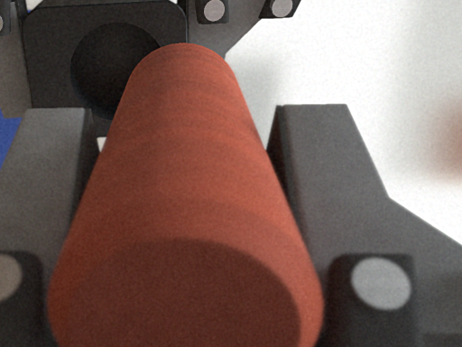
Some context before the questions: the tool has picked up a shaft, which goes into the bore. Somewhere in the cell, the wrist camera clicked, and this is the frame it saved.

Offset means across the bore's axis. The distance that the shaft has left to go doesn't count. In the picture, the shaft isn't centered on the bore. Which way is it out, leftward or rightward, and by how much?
Rightward, 11.1 mm
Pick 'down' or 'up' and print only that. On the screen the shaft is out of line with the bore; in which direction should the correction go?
up
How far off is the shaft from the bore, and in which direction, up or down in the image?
0.7 mm down
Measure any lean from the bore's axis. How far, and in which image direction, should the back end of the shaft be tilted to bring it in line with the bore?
9.3° to the right
